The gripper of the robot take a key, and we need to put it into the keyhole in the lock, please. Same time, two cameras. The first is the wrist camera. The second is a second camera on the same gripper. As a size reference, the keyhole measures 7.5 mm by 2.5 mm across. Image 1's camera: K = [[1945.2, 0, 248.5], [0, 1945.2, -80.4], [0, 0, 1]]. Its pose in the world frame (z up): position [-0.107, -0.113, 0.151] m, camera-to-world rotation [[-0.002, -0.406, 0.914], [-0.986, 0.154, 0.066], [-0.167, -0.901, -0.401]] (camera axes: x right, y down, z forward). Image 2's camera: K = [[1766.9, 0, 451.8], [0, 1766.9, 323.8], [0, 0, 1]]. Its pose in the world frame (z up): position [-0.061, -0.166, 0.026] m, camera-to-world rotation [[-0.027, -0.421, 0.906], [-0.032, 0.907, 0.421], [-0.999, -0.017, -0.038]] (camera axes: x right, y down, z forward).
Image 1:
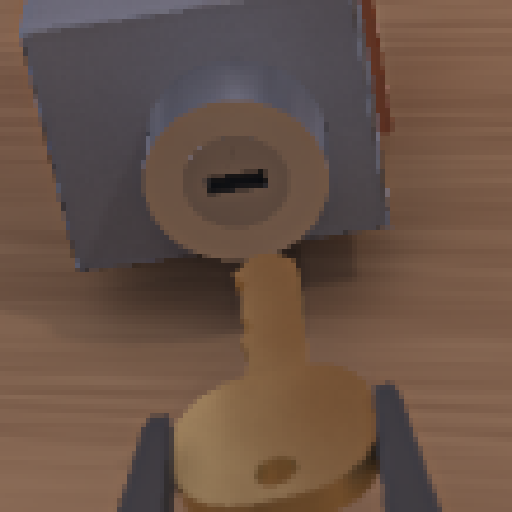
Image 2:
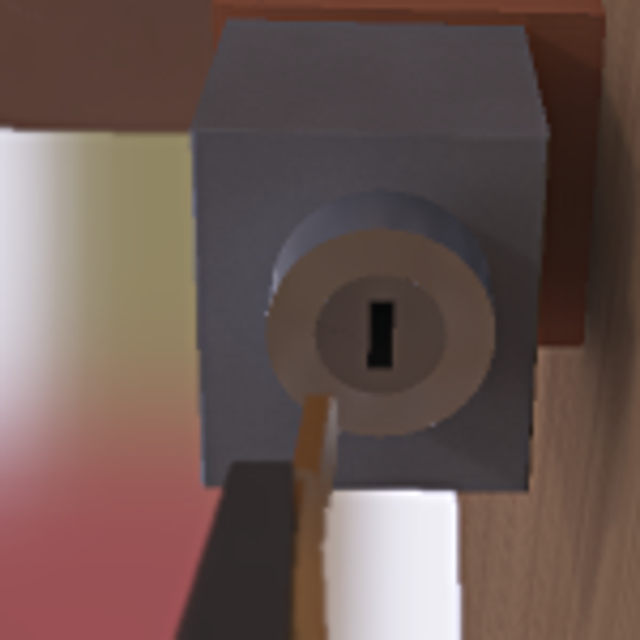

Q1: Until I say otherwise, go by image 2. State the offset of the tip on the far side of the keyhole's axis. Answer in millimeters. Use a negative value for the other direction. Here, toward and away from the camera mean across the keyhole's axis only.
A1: -3.9
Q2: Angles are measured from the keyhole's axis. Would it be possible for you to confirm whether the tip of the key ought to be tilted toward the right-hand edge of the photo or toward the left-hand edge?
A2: It ought to be tilted toward the left-hand edge.
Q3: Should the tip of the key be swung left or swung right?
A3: It should be swung left.
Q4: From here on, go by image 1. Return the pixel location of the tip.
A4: (264, 262)
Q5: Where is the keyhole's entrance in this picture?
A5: (236, 182)
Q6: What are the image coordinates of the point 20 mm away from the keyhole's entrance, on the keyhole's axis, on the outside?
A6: (235, 275)
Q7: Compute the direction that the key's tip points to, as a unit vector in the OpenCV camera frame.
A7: [-0.03, -0.37, 0.93]
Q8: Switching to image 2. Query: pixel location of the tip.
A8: (324, 417)
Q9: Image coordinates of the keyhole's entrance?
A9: (380, 335)
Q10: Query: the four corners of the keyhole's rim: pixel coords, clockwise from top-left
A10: (368, 300), (394, 301), (392, 369), (367, 369)
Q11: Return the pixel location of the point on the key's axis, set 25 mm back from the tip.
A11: (299, 568)
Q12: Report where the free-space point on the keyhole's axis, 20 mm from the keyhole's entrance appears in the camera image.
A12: (378, 431)
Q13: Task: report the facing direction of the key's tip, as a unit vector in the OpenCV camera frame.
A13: [0.01, -0.39, 0.92]
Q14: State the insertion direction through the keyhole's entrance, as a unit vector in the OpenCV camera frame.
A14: [-0.03, -0.42, 0.91]
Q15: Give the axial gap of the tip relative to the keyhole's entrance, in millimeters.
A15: 25.2 mm
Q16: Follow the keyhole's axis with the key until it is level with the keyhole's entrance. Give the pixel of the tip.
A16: (334, 297)
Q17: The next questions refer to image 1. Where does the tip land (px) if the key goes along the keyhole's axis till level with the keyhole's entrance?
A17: (262, 145)
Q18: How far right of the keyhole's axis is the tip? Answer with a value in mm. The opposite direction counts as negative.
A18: 3.3
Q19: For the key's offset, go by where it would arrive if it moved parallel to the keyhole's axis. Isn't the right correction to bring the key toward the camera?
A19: No
